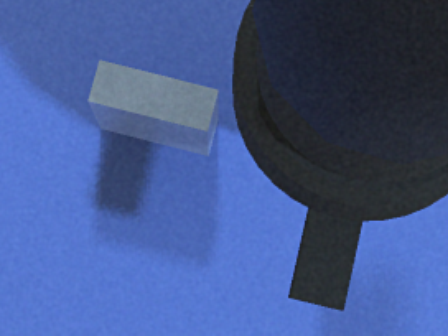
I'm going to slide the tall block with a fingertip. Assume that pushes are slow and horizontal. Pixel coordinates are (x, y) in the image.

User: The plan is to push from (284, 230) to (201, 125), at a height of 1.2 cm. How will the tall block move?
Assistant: It slides, and turns counterclockwise by about 10° (seen from above).
